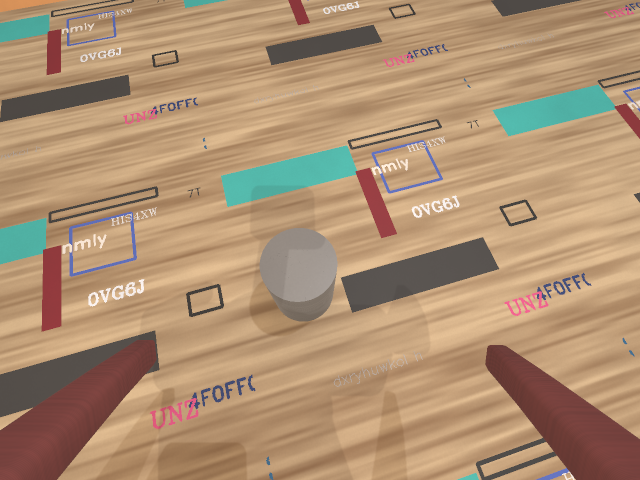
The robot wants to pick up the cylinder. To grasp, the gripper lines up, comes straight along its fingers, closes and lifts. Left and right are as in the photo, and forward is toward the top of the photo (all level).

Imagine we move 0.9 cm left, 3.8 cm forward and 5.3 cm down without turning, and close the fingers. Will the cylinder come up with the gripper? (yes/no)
yes

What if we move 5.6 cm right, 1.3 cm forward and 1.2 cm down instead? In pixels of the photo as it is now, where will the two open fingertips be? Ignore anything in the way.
(342, 311) and (626, 316)

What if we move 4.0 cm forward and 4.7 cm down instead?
(216, 268) and (424, 271)

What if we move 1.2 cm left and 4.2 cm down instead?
(173, 358) and (410, 362)

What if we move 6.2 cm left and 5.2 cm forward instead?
(4, 194) and (279, 197)

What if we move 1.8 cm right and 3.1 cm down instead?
(239, 357) and (495, 361)

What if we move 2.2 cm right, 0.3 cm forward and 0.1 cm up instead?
(231, 339) and (560, 344)

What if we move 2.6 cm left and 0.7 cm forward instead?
(71, 327) and (393, 332)
